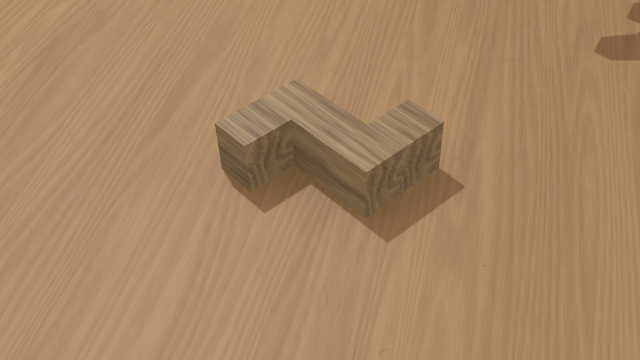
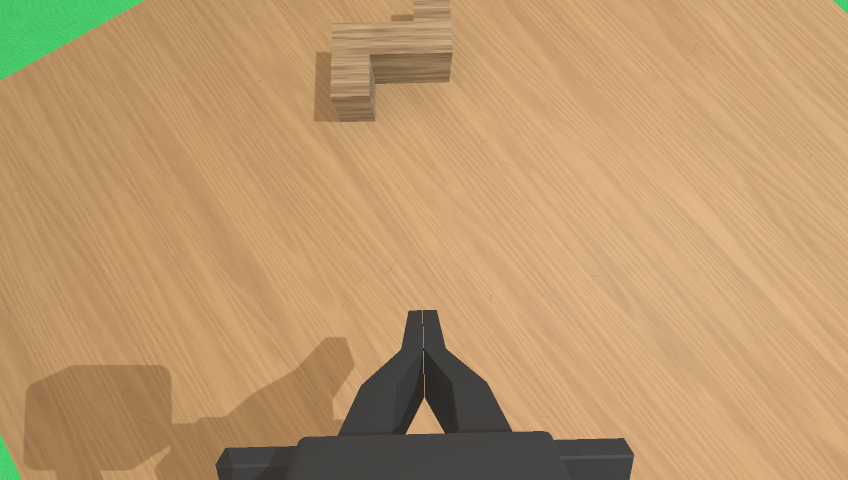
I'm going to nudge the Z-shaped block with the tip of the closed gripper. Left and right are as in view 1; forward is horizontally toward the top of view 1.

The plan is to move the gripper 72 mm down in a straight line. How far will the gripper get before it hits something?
All the way
